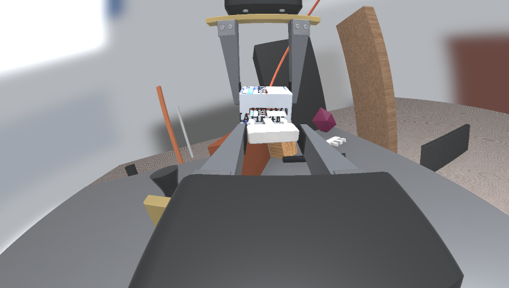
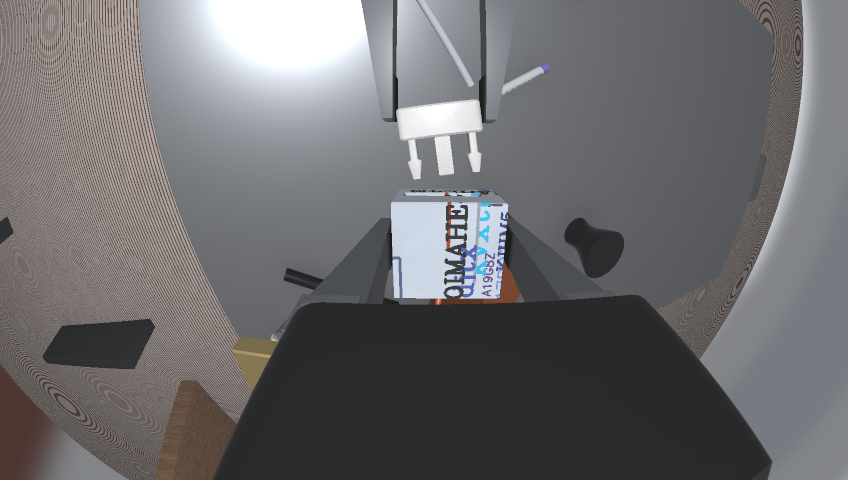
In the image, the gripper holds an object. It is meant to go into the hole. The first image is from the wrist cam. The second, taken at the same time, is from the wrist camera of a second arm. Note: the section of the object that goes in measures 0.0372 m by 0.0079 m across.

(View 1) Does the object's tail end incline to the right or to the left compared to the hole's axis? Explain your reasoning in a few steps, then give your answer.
Leading end at (266, 122)
30 mm back along its center line: (272, 134)
If it were straight, that would be at (267, 134)
The difference has a component of 5.0 px to the right
At about 1.24 px/mm, that's 5.0 / 1.24 = 4.0 mm
Its tail end leans asin(4.0 / 30) = 8° that way, so its leading end points to the left
Answer: Right
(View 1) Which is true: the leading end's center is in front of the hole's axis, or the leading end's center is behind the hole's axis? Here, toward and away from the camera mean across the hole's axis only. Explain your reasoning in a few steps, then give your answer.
View 1: leading end at (266, 122), hole at (268, 112)
View 2: leading end at (446, 174), hole at (442, 194)
Let g be the gap along the axis, d the offset away from view 1's camera, and s the offset to the right in view 1
s ≈ -3.3 mm
In view 1 it looks 9.1 mm out along the axis: 0.28 g + 0.96 d + 0.03 s = 9.1
In view 2 it looks 10.2 mm out along the axis: 0.98 g + 0.19 d - 0.04 s = 10.2
Solving: g = 8.9 mm, d = 7.0 mm
Answer: Behind
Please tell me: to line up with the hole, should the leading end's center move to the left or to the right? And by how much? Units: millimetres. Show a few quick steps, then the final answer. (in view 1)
Leading end at (266, 122), hole at (268, 112)
Gap along the axis ≈ 8.9 mm
Pushed straight in, it lands at (266, 119)
Its miss has a component of 3.4 px to the left
Scale that way ≈ 1.01 px/mm
Offset = 3.4 / 1.01 = 3.4 mm
Answer: 3.4 mm right
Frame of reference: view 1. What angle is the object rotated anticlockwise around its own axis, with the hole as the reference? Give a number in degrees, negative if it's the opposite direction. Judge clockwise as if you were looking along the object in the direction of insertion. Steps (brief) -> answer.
Across its leading end, its midline runs from (248, 122) to (283, 121)
Matched to the hole, that would run from (248, 122) to (283, 121)
So it's rolled about 0°
Answer: 0
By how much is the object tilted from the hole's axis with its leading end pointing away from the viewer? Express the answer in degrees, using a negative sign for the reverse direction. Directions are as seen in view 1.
-1
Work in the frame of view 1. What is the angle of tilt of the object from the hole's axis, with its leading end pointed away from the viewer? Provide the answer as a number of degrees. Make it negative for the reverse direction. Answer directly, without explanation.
-1
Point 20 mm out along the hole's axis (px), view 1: (269, 118)
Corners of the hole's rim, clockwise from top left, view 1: (249, 107), (287, 108), (287, 116), (249, 116)
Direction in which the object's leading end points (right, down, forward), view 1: [-0.12, -0.43, 0.89]
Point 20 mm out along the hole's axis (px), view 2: (443, 153)
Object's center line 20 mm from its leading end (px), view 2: (441, 135)
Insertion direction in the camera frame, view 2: [0.00, 0.94, 0.33]
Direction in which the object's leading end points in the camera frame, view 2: [0.14, 0.94, 0.33]
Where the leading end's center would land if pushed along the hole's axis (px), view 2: (446, 191)
